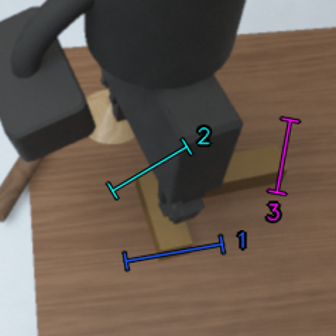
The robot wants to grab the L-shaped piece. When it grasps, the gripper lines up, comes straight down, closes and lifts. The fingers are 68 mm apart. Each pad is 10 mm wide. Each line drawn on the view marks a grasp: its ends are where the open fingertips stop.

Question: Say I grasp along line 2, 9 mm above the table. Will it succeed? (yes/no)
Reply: no
